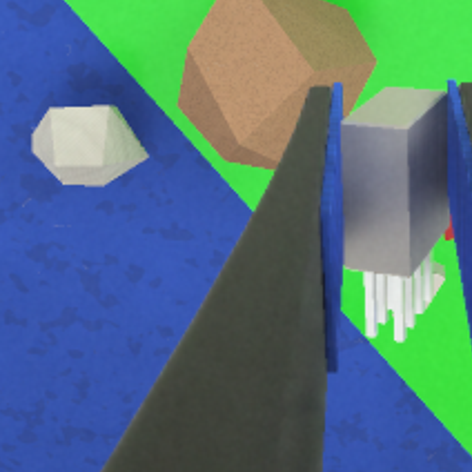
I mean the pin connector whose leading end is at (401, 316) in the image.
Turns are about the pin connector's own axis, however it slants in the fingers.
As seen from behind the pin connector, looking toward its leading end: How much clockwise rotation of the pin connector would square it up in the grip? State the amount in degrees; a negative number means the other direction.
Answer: -21

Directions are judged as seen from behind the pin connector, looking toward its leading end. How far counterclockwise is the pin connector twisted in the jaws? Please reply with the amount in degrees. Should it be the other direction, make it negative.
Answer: -21

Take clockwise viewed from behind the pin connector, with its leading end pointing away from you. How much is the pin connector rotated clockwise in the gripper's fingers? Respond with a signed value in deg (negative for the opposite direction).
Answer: 21

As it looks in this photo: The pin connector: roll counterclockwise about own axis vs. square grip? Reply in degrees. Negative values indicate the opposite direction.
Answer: -21
